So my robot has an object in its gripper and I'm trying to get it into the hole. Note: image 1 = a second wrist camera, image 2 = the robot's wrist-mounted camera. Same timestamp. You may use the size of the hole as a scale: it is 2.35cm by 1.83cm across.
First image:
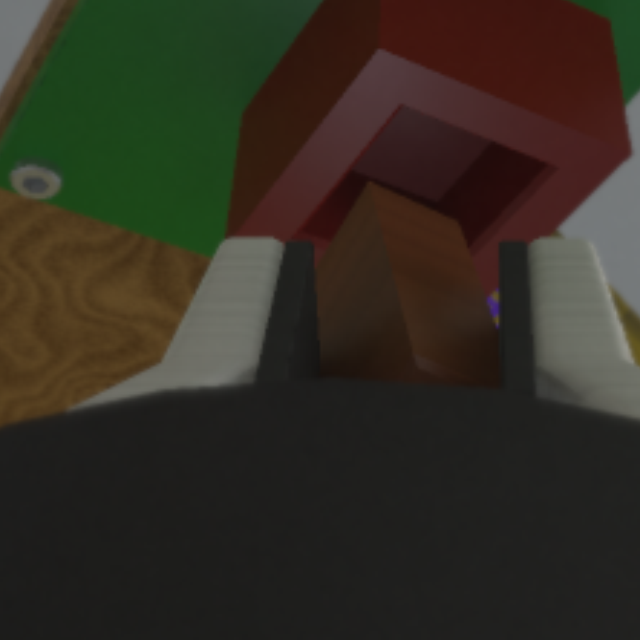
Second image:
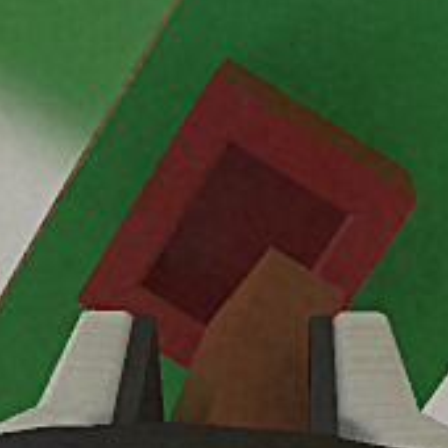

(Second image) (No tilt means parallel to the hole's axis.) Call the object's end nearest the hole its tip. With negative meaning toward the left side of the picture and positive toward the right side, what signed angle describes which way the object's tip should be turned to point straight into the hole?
-5°
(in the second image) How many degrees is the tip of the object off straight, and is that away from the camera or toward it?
22°, toward the camera
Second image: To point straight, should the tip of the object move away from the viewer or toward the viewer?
away
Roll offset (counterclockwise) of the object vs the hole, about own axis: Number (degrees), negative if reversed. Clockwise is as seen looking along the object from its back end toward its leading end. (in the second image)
-2
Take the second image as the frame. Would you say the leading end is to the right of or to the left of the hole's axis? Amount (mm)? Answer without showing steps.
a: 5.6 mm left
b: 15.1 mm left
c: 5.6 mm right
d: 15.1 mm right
c
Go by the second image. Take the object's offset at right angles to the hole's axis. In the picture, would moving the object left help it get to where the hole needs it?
Yes
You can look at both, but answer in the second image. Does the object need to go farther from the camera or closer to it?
Closer to the camera, by 2.8 mm.
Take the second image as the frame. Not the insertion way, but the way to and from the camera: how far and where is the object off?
2.8 mm too far from the camera
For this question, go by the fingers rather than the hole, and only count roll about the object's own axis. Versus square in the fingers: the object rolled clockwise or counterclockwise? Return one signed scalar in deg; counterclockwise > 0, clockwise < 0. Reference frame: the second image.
-32
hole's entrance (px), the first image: [422, 203]
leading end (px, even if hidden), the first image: [374, 260]
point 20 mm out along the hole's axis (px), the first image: [423, 359]
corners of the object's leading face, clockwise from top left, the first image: [370, 186], [448, 221], [377, 332], [299, 300]
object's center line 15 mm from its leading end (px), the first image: [394, 345]
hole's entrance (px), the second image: [242, 252]
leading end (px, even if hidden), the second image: [275, 306]
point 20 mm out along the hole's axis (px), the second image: [228, 298]
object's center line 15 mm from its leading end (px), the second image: [248, 387]
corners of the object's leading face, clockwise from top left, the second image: [274, 249], [339, 290], [277, 358], [215, 321]
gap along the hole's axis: 10.7 mm
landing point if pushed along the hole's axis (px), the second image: [279, 281]
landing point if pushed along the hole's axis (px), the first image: [376, 181]
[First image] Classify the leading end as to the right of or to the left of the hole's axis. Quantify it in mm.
left, 5.1 mm
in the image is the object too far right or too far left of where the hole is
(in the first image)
too far left
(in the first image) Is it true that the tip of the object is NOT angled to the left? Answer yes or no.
no
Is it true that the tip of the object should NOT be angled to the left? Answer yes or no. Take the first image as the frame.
yes
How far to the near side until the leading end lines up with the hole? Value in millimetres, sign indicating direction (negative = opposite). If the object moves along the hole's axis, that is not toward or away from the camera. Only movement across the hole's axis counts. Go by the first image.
-3.7
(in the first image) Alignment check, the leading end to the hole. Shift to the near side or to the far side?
far side
